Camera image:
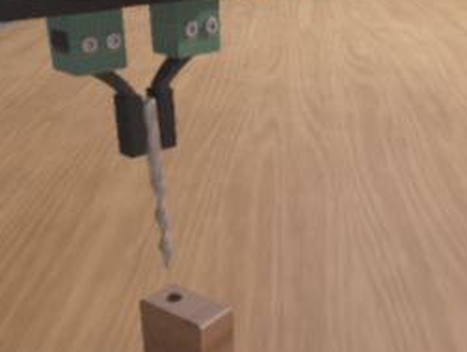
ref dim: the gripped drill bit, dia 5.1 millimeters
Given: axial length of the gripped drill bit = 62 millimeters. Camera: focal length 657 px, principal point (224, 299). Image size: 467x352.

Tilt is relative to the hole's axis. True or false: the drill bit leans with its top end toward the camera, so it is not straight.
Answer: True
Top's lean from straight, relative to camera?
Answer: 3° toward the camera.
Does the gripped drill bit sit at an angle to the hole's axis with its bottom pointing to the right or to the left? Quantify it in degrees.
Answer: 3 degrees right
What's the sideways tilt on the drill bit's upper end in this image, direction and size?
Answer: Left, 3°
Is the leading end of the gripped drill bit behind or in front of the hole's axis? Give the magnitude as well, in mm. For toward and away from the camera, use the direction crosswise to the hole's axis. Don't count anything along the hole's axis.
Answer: 21 mm behind
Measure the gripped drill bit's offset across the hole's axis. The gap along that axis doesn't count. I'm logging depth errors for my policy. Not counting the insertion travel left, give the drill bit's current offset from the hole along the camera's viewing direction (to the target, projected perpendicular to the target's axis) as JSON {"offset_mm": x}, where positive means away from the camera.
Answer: {"offset_mm": 21}
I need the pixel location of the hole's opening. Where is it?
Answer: (172, 297)
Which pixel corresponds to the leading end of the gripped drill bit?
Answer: (167, 265)
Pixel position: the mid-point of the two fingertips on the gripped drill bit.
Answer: (148, 150)
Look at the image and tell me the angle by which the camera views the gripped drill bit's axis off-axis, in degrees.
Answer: 59
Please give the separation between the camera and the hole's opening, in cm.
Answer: 23.0 cm
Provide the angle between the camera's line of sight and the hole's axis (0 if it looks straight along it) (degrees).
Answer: 59
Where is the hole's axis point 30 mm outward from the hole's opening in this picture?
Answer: (167, 218)
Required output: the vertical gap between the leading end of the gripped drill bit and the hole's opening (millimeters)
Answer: 2
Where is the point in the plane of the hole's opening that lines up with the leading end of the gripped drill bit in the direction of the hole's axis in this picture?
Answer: (167, 268)
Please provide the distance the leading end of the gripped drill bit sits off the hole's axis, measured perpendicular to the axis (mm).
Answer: 21
